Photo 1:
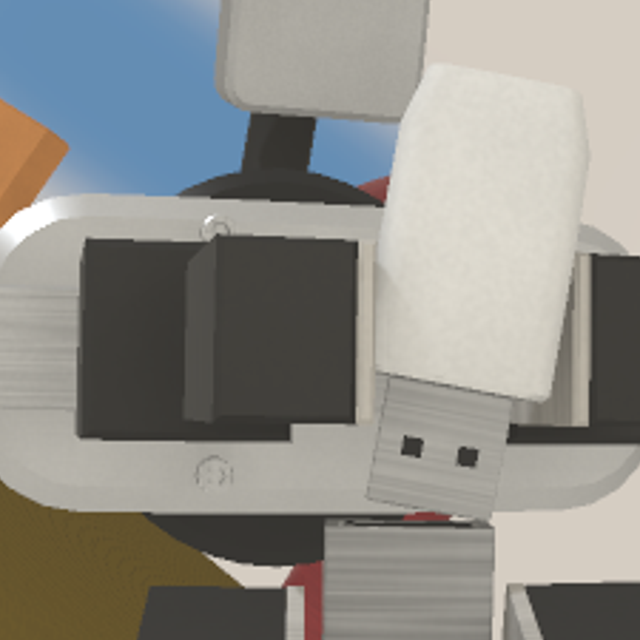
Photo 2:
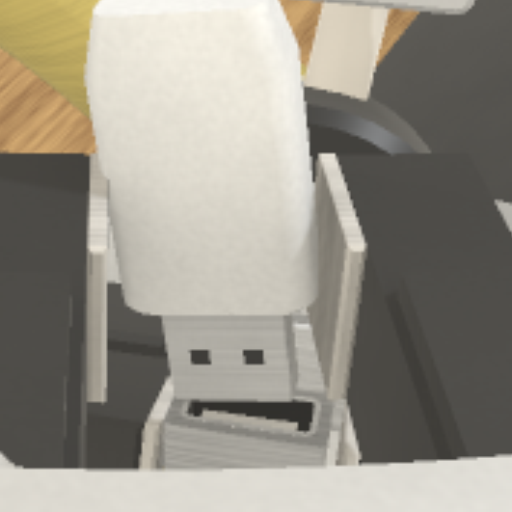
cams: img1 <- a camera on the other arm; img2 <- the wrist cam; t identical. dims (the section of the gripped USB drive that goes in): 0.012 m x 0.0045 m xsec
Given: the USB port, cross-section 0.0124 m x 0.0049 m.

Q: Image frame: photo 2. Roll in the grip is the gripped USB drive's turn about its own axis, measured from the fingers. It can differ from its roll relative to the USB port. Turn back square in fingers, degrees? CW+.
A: -15°

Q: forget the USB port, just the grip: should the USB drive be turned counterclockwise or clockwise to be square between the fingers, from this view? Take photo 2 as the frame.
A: counterclockwise

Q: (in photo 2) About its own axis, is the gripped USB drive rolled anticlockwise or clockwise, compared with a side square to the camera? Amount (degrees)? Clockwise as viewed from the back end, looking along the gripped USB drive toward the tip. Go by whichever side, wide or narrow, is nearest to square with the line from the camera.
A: Clockwise, 15 degrees

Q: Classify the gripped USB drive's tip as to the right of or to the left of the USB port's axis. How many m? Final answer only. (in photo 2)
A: Left, 0.0016 m

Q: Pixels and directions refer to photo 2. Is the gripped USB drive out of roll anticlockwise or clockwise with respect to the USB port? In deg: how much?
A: 0 degrees

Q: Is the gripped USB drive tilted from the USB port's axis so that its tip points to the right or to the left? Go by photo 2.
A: Right

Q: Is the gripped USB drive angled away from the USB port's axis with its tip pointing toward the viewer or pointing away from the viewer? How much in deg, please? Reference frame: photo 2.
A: Toward, 1 degree

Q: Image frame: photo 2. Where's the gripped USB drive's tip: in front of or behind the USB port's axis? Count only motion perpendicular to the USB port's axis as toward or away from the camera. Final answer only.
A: Behind

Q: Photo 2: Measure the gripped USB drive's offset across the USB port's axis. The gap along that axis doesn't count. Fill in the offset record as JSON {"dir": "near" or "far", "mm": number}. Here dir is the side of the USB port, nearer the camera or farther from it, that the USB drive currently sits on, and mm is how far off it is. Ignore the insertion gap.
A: {"dir": "far", "mm": 1.2}
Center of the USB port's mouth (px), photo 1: [408, 524]
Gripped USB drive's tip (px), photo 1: [427, 509]
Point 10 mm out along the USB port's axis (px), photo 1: [410, 420]
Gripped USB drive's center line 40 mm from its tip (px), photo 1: [500, 105]
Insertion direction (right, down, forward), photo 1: [-0.02, 1.00, -0.04]
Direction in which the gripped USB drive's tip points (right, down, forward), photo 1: [-0.19, 0.98, -0.03]
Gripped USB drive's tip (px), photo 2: [237, 388]
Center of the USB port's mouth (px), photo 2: [251, 409]
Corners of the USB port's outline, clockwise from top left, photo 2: [195, 385], [315, 402], [309, 432], [186, 414]
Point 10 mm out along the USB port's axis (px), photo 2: [258, 330]
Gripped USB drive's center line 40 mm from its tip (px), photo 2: [185, 20]
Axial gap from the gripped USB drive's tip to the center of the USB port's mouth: 0.0015 m
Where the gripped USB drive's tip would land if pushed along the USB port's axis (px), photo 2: [236, 400]
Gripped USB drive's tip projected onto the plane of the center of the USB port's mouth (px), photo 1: [426, 525]

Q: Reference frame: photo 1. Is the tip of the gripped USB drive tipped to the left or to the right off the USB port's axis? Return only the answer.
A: Left
